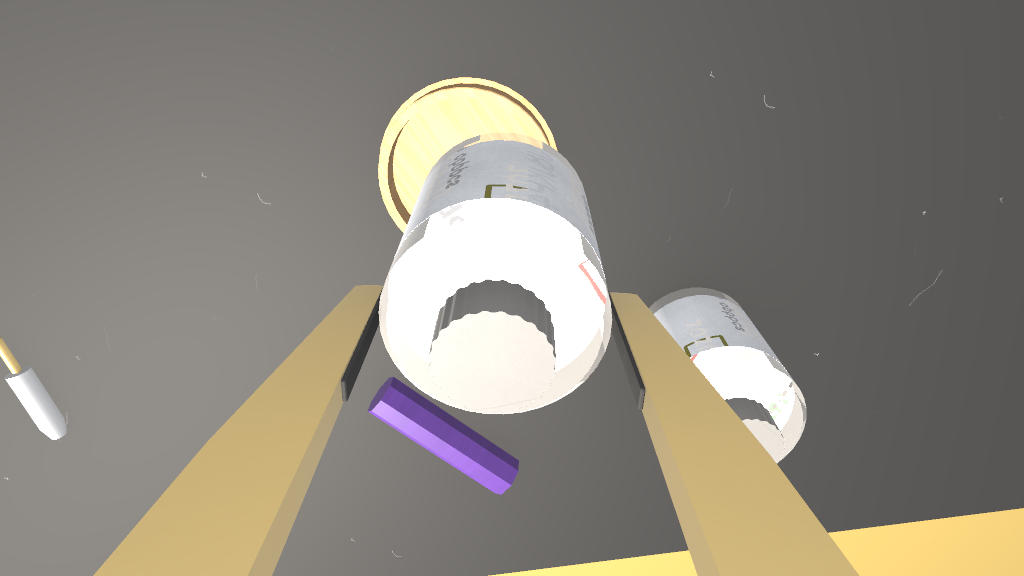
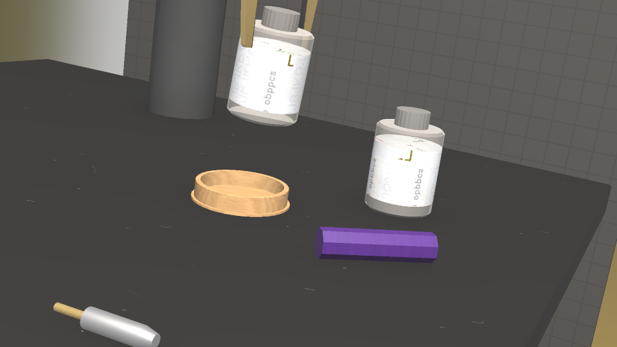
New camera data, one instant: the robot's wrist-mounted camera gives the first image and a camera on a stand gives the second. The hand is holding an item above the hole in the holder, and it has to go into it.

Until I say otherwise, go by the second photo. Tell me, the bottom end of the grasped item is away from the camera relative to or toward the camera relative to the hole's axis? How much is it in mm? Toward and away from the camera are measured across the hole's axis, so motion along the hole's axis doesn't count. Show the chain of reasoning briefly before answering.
The second photo: leading end at (261, 115), hole at (242, 182)
The first photo: leading end at (503, 212), hole at (466, 179)
Let g be the gap along the axis, d the offset away from the second photo's camera, and s the offset to the right in the second photo
s ≈ 7.8 mm
In the second photo it looks 48.7 mm out along the axis: 0.96 g + 0.27 d = 48.7
In the first photo it looks 5.9 mm out along the axis: 0.27 g - 0.82 d + 0.51 s = 5.9
Solving: g = 47.0 mm, d = 13.1 mm
=> away, 13.1 mm
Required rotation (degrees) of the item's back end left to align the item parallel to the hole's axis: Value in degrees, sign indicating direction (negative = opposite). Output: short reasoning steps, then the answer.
Leading end at (261, 115)
50 mm back along its center line: (275, 46)
If it were straight, that would be at (270, 45)
The difference has a component of 5.2 px right
At about 1.45 px/mm, that's 5.2 / 1.45 = 3.6 mm
Its back end leans asin(3.6 / 50) = 4° that way, so its leading end points left
=> 4
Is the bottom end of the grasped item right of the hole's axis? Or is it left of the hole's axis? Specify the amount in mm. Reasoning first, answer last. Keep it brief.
Leading end at (261, 115), hole at (242, 182)
Gap along the axis ≈ 46.9 mm
Pushed straight in, it lands at (254, 179)
Its miss has a component of 10.9 px right
Scale that way ≈ 1.4 px/mm
Offset = 10.9 / 1.4 = 7.8 mm
=> right, 7.8 mm
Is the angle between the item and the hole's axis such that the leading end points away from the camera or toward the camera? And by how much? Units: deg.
away, 3°
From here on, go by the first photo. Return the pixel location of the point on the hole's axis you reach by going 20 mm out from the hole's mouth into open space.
(461, 194)
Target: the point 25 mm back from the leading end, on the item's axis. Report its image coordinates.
(500, 249)
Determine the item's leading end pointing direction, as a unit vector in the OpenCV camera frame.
[0.02, -0.50, 0.86]
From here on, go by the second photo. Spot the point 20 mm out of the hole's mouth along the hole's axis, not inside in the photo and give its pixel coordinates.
(245, 155)
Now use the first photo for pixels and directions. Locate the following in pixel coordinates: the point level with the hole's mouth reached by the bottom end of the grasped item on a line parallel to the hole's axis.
(507, 173)
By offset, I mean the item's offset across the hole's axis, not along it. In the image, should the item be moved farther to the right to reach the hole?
No
